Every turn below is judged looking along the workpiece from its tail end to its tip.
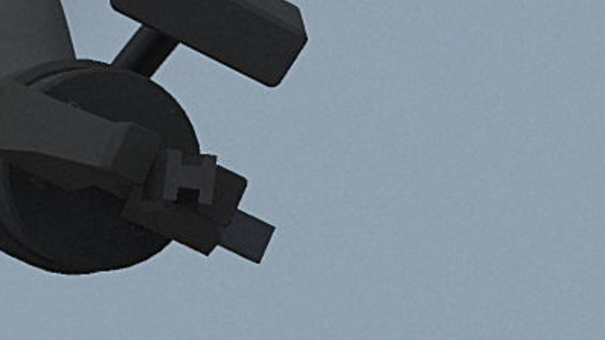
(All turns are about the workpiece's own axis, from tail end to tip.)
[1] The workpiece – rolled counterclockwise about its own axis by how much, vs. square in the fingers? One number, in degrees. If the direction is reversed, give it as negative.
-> -17.6

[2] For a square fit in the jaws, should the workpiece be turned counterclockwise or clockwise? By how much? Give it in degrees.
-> counterclockwise, 17.6 deg
